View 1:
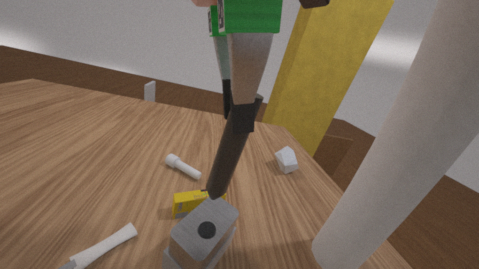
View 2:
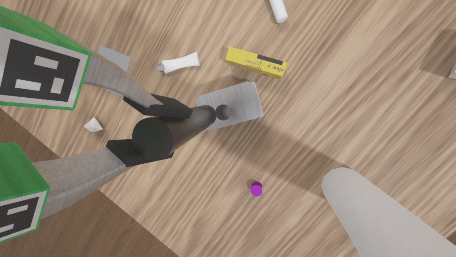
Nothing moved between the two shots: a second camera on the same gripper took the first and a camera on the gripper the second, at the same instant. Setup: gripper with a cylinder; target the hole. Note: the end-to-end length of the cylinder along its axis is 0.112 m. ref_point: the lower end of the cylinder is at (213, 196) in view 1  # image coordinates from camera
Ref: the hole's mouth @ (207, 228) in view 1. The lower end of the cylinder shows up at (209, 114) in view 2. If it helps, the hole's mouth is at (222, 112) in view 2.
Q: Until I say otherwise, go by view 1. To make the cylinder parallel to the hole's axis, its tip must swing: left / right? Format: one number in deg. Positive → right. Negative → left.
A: 4
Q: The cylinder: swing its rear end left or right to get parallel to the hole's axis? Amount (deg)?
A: left, 4°
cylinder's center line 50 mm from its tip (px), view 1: (226, 158)
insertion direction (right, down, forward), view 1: [-0.24, 0.88, 0.41]
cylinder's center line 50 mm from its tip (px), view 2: (193, 120)
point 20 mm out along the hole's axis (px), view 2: (219, 113)
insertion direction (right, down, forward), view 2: [0.19, -0.13, 0.97]
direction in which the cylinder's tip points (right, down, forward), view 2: [0.15, -0.18, 0.97]
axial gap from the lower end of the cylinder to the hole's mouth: 54 mm
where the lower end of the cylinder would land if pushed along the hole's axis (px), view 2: (220, 112)
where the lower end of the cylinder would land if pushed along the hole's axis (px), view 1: (204, 229)
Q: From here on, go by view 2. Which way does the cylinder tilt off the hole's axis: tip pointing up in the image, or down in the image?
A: up
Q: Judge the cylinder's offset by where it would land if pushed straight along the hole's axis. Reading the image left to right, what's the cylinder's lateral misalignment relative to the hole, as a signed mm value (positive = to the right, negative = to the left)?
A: -3 mm
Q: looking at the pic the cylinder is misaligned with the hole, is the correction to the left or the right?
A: to the right
